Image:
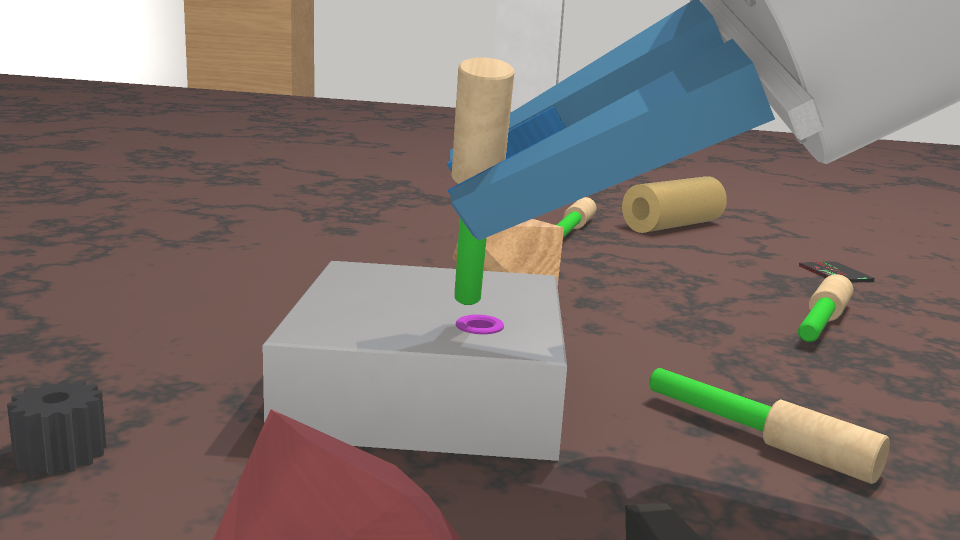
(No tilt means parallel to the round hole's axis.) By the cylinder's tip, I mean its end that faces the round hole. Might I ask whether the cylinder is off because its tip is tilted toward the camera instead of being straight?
No
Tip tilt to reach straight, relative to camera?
18° toward the camera.
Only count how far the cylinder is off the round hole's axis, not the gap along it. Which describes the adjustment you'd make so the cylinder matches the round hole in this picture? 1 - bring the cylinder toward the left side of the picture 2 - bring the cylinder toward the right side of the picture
2
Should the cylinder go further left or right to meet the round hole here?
right
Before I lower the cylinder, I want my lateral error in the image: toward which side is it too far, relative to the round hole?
The left.
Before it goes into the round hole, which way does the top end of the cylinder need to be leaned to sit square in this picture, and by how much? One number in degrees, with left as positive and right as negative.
2°
